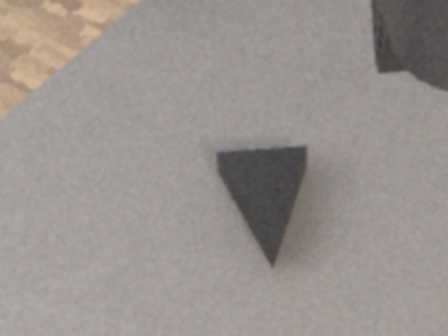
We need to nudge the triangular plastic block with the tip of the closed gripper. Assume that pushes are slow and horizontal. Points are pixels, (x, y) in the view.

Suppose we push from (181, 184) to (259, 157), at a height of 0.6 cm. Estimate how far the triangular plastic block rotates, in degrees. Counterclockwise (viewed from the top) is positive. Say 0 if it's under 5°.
-47
